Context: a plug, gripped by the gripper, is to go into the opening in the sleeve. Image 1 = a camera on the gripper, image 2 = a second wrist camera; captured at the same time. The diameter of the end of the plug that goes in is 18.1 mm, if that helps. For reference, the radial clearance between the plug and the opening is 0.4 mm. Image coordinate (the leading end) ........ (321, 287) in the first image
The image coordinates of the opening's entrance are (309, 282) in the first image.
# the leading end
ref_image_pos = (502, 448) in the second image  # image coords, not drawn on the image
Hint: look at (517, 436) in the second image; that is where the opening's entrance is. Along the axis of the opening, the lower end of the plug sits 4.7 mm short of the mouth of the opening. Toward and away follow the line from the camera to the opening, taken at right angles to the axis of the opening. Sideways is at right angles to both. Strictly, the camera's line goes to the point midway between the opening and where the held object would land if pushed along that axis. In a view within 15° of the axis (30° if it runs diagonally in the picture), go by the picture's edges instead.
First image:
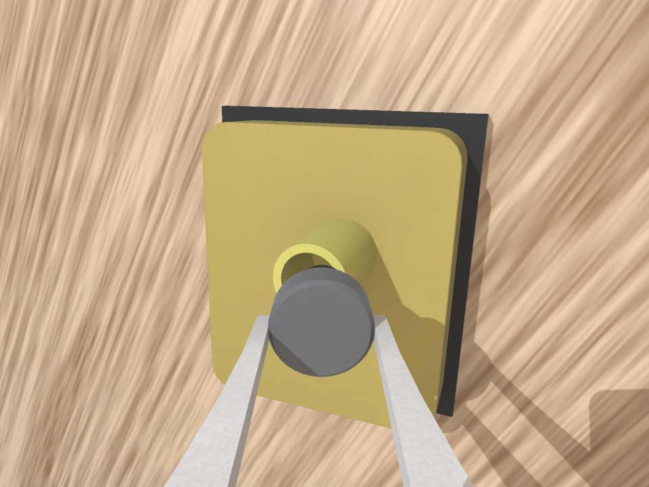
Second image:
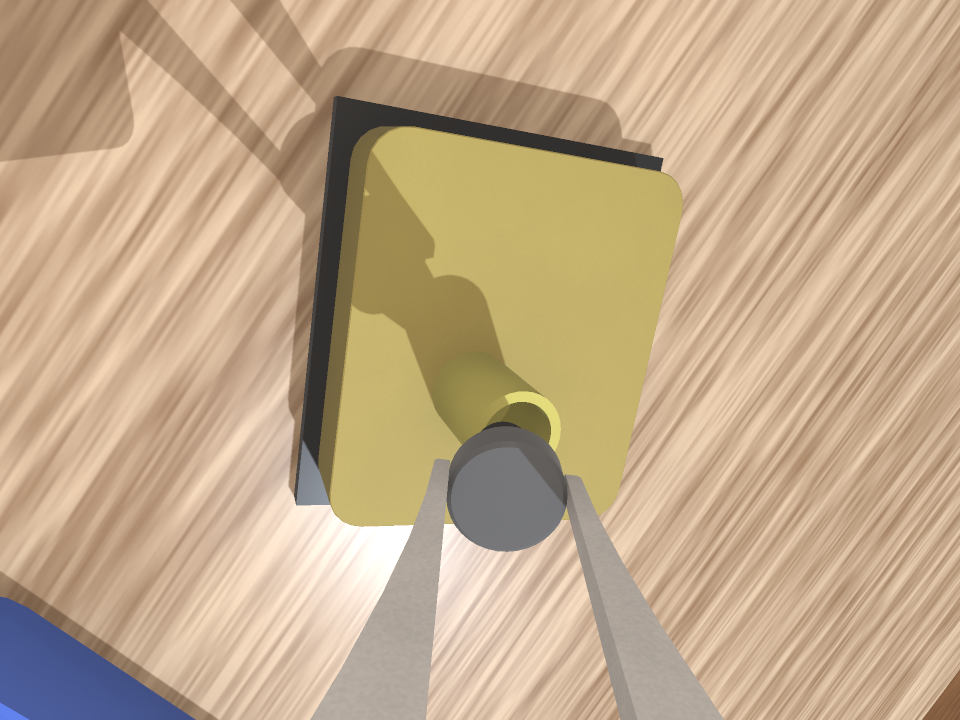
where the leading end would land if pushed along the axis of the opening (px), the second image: (495, 440)
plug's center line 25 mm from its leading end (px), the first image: (321, 326)
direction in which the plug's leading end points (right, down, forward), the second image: [0.00, -0.26, 0.97]
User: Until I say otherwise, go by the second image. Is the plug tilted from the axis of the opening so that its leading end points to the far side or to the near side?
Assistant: far side
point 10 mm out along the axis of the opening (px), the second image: (533, 453)
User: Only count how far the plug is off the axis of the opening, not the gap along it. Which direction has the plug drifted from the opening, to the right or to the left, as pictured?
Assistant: It has drifted to the left.
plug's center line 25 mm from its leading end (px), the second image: (506, 493)
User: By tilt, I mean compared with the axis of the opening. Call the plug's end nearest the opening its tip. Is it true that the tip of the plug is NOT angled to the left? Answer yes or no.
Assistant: yes
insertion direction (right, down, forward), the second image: [-0.34, -0.29, 0.89]
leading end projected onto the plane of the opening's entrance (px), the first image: (327, 281)
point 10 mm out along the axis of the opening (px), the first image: (296, 294)
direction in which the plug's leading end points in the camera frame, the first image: [0.00, -0.28, 0.96]
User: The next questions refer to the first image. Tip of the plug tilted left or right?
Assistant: Left
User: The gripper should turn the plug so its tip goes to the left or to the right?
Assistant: So the tip goes to the right.
